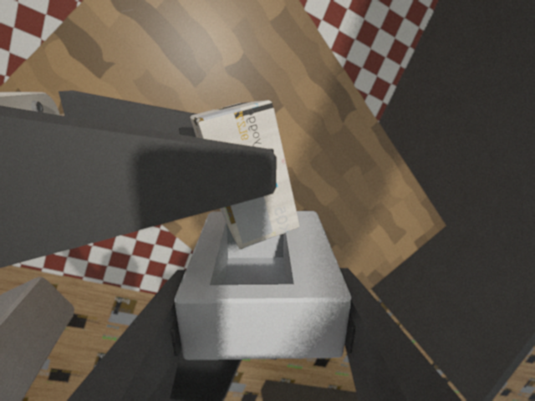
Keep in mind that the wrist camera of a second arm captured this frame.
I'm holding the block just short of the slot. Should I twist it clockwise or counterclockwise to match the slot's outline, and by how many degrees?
Clockwise, 17.2 degrees.
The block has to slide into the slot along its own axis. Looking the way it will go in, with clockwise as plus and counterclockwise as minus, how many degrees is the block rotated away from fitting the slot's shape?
-17.2°
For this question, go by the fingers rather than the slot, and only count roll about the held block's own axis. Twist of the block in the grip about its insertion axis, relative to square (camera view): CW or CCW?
CCW
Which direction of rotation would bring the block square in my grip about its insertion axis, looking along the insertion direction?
Clockwise
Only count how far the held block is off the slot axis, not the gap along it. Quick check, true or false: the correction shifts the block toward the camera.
True
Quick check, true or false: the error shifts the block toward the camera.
False
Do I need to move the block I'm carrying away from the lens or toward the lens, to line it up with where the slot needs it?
I need to move it toward the lens.
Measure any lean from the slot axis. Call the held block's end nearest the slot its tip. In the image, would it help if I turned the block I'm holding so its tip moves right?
No
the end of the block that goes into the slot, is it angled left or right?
right
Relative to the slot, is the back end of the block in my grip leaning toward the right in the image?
No
